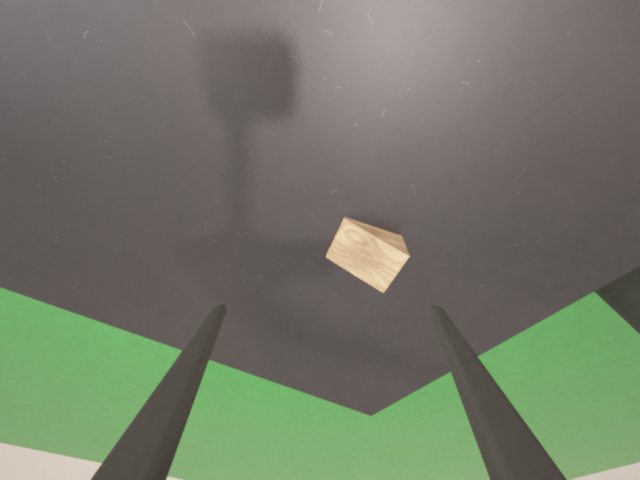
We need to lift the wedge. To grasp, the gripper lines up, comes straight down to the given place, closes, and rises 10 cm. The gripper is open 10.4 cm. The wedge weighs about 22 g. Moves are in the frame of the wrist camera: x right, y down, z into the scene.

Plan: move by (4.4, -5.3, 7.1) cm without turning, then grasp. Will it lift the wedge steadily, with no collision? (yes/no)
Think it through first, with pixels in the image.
Open fingertips: (314, 216) and (451, 215)
Their height above the table: 1.2 cm
Way in: clear.
Between the pads: nothing. They close 1.2 cm to the side of it.
Answer: no

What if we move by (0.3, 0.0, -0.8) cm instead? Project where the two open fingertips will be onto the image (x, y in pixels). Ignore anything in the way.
(225, 311) and (441, 313)
